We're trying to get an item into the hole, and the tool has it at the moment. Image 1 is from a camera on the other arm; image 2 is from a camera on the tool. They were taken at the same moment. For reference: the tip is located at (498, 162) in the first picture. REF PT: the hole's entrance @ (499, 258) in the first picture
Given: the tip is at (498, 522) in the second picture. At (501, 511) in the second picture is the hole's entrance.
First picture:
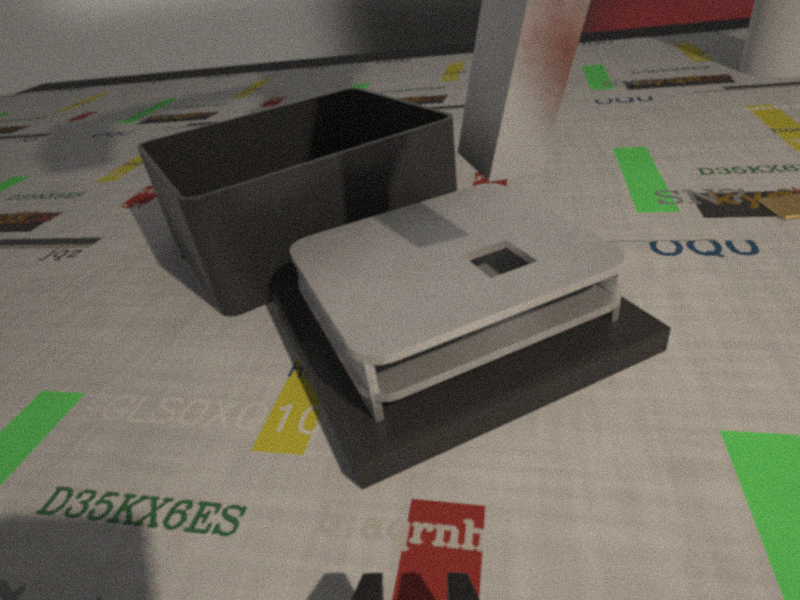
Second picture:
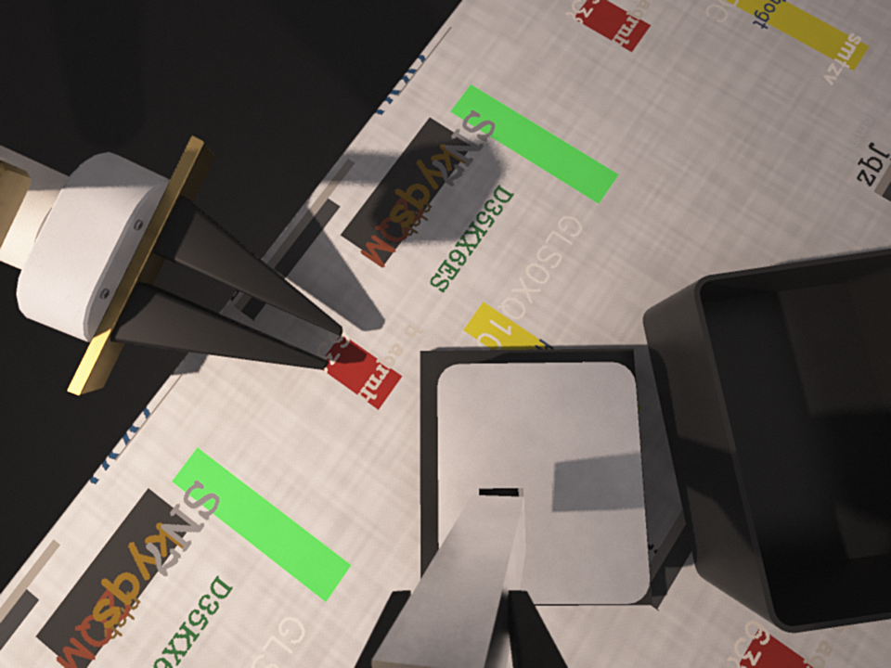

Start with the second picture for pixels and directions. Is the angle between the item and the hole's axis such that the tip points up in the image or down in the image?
Up
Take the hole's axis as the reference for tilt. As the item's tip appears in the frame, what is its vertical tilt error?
Tip tilted up
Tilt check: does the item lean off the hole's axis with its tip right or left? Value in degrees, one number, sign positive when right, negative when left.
11
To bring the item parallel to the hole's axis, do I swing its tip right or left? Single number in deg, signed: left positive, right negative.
11
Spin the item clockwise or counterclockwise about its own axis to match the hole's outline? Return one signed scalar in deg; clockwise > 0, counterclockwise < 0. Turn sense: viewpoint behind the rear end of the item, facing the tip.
0
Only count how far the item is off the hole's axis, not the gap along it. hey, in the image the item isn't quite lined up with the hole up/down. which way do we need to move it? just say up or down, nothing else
down
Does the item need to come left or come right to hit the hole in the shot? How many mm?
Right, 5 mm
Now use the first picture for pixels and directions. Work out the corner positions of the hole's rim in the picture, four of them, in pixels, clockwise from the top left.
(462, 255), (506, 239), (538, 261), (490, 278)
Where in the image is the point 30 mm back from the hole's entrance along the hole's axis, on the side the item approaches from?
(498, 182)
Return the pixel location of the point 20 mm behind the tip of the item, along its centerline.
(512, 101)
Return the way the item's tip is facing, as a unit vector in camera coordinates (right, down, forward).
[-0.08, 0.74, 0.66]
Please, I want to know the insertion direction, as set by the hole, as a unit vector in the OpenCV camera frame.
[0.12, 0.82, 0.56]
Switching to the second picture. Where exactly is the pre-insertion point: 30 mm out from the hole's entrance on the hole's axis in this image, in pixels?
(508, 525)
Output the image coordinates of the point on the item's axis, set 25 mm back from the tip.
(489, 547)
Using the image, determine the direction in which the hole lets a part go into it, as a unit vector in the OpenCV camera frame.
[0.02, 0.17, 0.99]
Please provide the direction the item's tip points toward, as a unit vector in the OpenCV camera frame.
[0.22, 0.03, 0.98]
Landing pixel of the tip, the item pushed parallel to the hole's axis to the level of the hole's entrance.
(491, 505)
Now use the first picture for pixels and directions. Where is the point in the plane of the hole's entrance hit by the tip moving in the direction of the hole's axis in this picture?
(499, 265)
